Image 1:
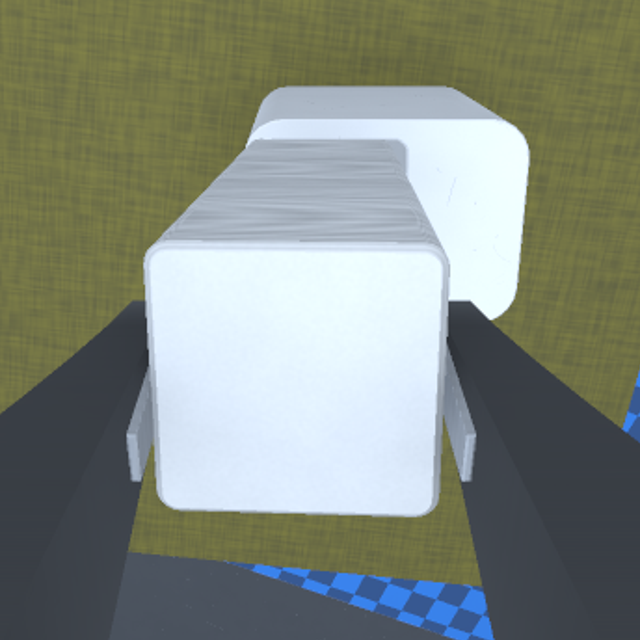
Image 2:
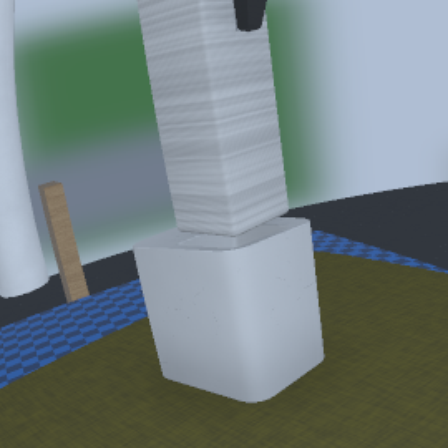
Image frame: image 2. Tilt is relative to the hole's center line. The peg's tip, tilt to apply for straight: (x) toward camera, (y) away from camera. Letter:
x
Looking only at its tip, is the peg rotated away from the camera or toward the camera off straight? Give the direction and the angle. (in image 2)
Away from the camera, 5°
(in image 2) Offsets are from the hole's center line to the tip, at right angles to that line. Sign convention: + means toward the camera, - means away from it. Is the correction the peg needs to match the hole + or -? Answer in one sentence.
The correction is -.
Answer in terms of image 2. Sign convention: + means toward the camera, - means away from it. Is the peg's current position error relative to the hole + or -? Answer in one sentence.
The error is +.
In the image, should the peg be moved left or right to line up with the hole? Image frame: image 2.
Left
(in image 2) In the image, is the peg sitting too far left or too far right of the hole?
Right
